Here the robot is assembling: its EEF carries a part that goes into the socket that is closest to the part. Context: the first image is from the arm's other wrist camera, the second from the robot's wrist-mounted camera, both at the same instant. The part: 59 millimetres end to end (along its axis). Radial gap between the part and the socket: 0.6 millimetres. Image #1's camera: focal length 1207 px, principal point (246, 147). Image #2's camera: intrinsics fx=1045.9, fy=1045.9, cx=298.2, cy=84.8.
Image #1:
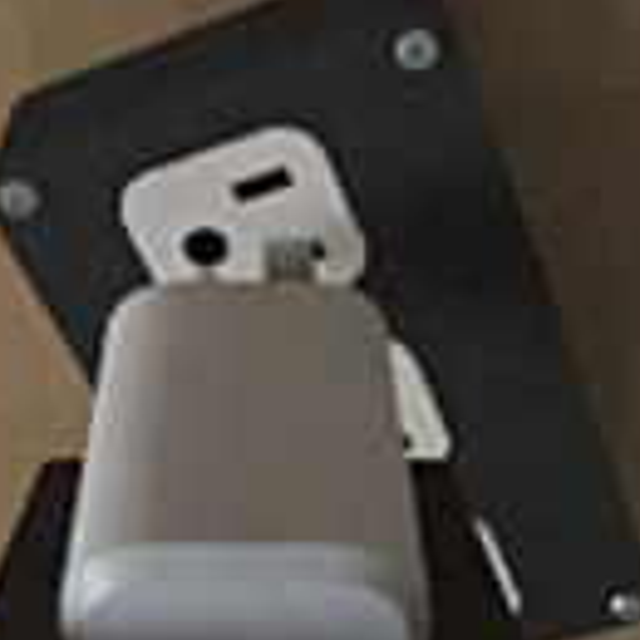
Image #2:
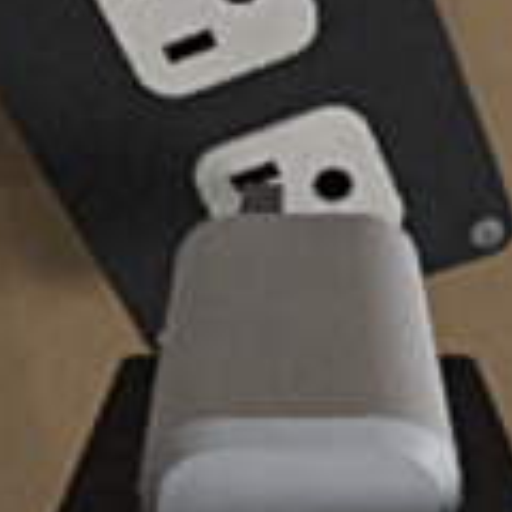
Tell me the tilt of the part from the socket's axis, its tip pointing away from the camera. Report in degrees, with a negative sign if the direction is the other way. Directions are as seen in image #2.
1
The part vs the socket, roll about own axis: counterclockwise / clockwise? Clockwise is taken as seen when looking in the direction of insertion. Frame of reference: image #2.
clockwise
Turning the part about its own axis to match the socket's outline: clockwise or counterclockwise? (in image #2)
counterclockwise
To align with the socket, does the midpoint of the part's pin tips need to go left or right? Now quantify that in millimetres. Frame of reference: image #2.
right, 0.5 mm
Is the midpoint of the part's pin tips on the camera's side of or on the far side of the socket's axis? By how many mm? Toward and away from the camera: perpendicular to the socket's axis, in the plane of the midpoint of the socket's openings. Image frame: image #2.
camera's side, 1.3 mm
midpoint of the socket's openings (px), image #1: (245, 234)
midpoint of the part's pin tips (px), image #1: (248, 281)
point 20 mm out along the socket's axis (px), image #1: (244, 319)
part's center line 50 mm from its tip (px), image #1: (245, 585)
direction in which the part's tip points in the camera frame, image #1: [0.01, -0.49, 0.87]
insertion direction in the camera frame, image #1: [0.00, -0.47, 0.88]
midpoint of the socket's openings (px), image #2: (299, 197)
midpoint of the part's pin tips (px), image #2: (296, 223)
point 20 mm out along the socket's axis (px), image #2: (299, 269)
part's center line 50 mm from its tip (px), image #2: (298, 464)
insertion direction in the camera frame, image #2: [0.00, -0.43, 0.90]
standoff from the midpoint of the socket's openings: 9.7 mm
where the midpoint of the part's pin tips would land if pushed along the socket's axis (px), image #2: (296, 190)
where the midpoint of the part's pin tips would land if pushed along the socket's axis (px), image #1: (248, 242)
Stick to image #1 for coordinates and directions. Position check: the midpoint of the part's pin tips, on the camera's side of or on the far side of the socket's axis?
far side
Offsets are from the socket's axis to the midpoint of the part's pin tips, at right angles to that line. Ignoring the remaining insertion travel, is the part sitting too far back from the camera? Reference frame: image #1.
Yes.
